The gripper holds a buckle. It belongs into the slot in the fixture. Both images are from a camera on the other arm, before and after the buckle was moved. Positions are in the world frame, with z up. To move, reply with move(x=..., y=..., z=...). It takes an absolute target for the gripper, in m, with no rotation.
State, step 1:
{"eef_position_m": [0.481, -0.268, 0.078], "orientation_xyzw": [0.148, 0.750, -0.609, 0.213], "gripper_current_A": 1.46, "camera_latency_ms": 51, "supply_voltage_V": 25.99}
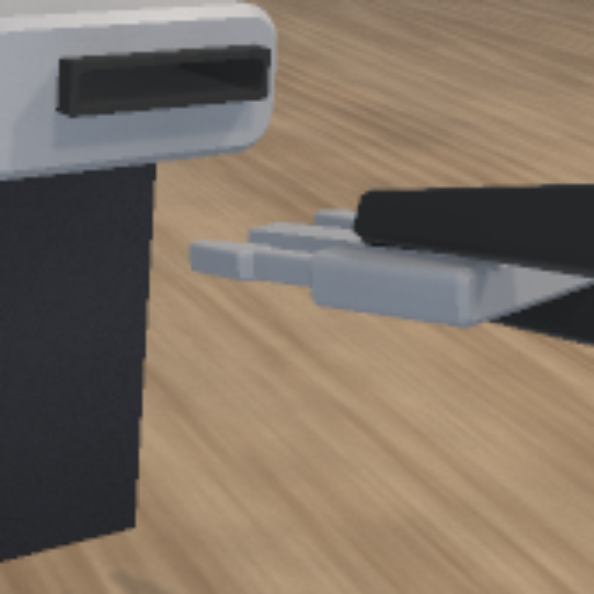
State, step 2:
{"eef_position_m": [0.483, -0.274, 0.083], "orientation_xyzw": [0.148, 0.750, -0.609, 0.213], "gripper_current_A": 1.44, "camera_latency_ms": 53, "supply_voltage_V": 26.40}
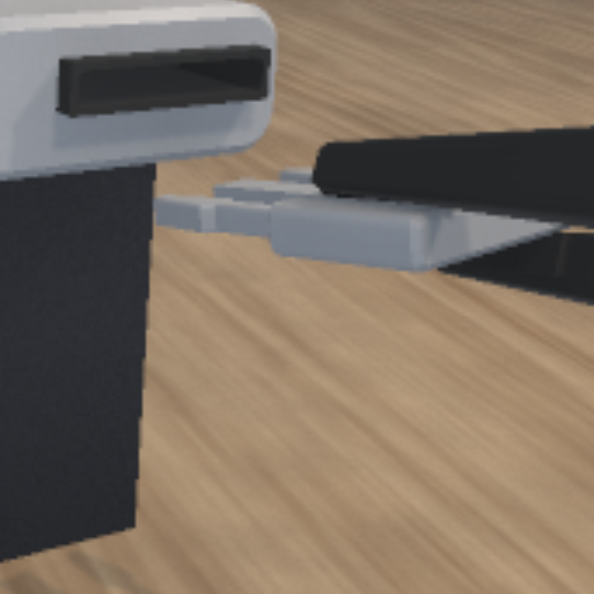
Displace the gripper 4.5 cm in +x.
move(x=0.528, y=-0.274, z=0.083)
